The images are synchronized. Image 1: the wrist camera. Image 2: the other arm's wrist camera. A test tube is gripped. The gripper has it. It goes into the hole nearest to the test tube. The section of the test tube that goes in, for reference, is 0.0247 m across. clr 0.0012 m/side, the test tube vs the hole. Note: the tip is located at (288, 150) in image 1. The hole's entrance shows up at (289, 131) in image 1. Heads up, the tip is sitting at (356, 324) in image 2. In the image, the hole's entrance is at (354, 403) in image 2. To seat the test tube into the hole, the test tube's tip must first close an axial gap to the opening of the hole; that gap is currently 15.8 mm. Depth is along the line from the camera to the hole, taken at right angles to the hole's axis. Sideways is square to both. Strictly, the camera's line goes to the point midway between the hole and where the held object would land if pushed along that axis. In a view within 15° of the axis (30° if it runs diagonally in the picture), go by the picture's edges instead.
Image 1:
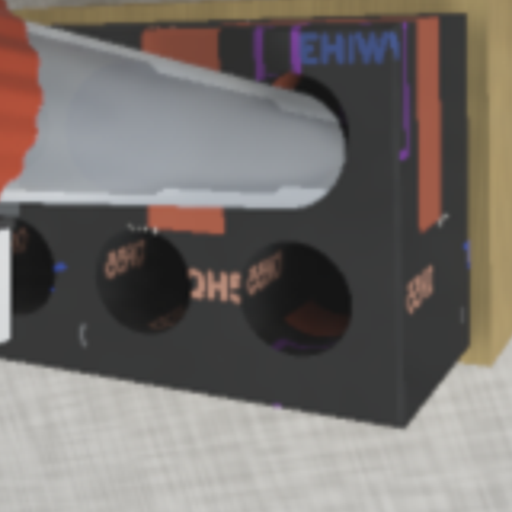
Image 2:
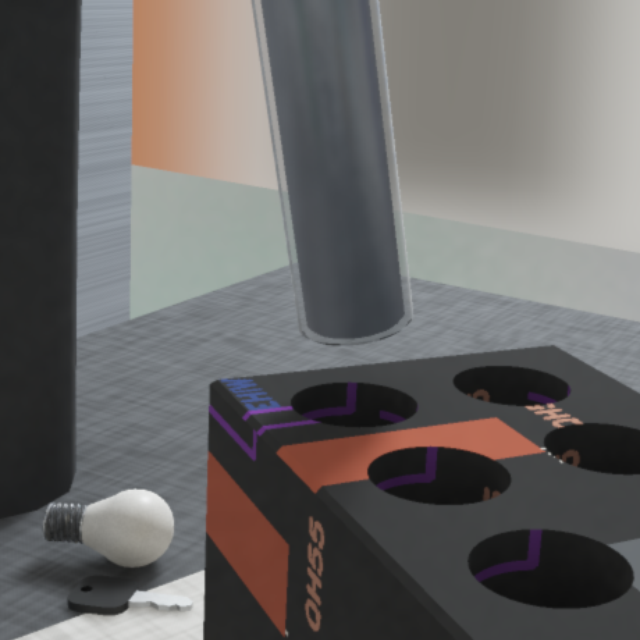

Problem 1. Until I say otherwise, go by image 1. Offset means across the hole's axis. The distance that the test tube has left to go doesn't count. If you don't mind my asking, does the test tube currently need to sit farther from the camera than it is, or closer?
farther
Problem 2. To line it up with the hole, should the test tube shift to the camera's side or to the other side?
the other side
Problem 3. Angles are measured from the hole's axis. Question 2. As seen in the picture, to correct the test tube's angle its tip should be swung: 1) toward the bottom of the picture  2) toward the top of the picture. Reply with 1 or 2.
2
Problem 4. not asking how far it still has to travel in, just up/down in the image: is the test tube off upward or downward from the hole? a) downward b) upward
a
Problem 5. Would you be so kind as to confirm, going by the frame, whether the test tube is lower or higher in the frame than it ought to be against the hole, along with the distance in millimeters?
Lower, 3.9 mm
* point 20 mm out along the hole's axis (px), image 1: (256, 142)
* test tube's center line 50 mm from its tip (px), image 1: (188, 136)
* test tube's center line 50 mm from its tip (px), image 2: (327, 96)
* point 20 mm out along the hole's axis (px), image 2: (359, 314)
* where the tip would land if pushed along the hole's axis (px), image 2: (353, 394)
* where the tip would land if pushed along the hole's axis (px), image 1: (313, 140)
